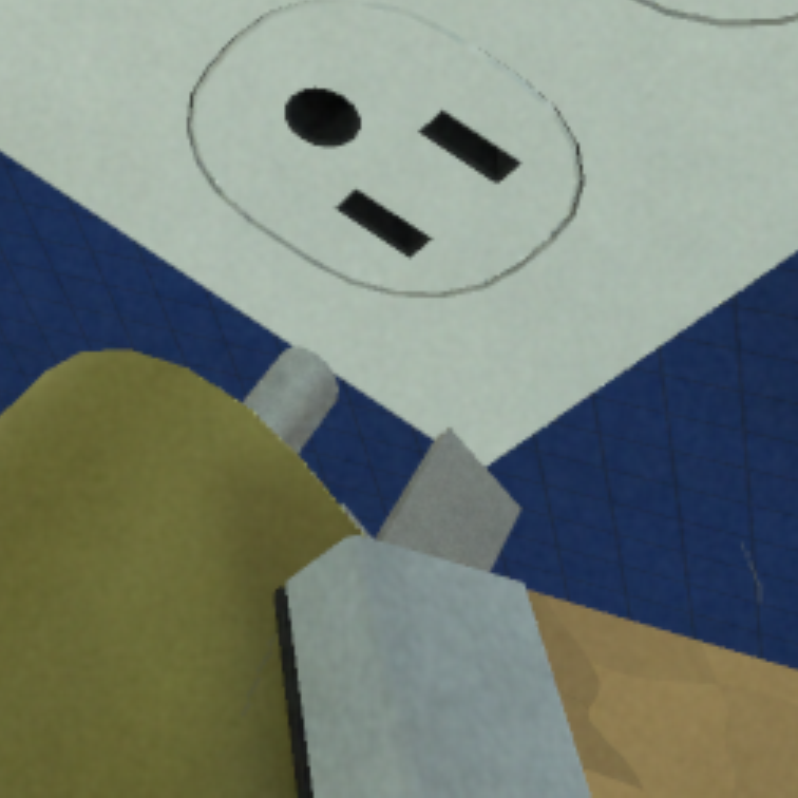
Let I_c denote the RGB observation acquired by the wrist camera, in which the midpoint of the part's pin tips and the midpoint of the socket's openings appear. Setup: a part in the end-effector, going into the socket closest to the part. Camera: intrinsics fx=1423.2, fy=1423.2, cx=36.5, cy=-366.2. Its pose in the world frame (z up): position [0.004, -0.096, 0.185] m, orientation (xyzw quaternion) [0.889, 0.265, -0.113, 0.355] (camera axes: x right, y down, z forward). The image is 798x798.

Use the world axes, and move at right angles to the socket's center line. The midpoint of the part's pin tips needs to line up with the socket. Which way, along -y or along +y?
-y
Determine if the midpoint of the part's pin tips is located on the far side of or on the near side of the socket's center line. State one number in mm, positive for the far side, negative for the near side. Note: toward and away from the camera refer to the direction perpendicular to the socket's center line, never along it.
0.1
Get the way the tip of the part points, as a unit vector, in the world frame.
[0.39, -0.21, -0.90]
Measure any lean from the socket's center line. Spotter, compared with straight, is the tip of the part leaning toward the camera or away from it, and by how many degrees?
Away from the camera, 12°
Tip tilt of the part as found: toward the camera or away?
As found, the tip is tilted 12° away from the camera.
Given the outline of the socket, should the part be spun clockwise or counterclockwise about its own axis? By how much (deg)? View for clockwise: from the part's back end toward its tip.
0 degrees
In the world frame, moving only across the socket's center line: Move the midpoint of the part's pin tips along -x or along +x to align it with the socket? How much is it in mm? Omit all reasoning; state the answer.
-x, 1.4 mm
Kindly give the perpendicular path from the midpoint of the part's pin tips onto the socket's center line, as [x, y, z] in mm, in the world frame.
[-1.4, -0.7, 0.2]
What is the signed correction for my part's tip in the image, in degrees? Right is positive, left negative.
-20°
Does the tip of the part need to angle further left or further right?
Further left
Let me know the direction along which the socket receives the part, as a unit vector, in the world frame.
[0.00, -0.24, -0.97]
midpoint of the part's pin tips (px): (370,443)
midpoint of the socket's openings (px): (377,154)
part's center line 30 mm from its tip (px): (147,780)
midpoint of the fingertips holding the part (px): (219,711)
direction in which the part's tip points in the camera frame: [0.59, -0.17, 0.79]
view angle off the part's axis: 45 degrees
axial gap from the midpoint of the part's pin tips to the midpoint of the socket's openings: 28.1 mm
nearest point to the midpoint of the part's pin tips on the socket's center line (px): (347,437)
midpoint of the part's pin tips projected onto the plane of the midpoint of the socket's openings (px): (395,158)
